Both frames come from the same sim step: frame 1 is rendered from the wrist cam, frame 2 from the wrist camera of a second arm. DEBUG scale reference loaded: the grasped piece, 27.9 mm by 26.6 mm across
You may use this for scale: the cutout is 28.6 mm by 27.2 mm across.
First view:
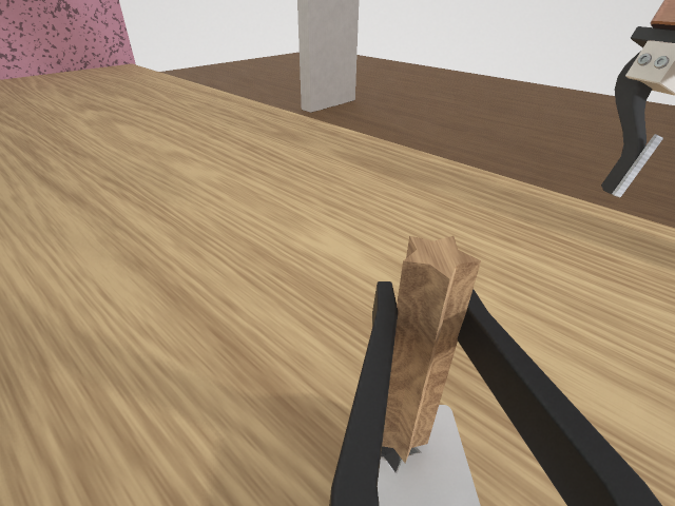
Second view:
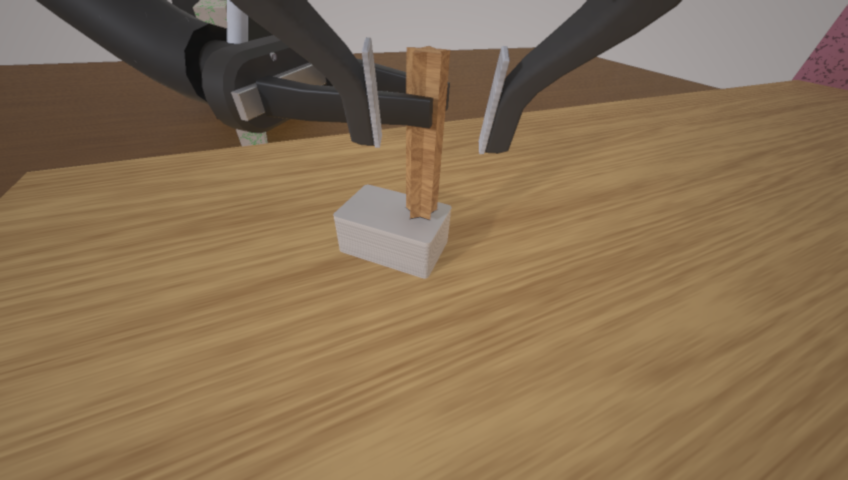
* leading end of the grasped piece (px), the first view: (400, 436)
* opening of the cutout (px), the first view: (391, 443)
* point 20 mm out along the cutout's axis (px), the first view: (395, 423)
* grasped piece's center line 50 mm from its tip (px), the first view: (412, 379)
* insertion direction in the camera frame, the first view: [-0.02, 0.81, 0.58]
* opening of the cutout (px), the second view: (421, 211)
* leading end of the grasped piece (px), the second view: (421, 211)
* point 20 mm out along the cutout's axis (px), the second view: (422, 192)
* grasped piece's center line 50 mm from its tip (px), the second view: (423, 158)
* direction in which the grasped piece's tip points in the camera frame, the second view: [-0.04, 0.76, 0.65]
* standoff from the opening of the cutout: 4 mm
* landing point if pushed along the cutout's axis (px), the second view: (421, 214)
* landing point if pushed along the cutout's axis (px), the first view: (399, 440)
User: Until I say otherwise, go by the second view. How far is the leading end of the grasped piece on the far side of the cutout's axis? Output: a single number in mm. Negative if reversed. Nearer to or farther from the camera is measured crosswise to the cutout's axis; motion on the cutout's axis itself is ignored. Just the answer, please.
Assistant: -5
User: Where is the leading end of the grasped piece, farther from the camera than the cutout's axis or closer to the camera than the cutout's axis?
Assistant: closer
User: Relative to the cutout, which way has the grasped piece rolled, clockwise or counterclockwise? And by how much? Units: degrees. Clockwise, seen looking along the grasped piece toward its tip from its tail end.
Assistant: 0°
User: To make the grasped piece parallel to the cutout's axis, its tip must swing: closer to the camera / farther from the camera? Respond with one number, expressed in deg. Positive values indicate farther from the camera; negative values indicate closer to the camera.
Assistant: 0
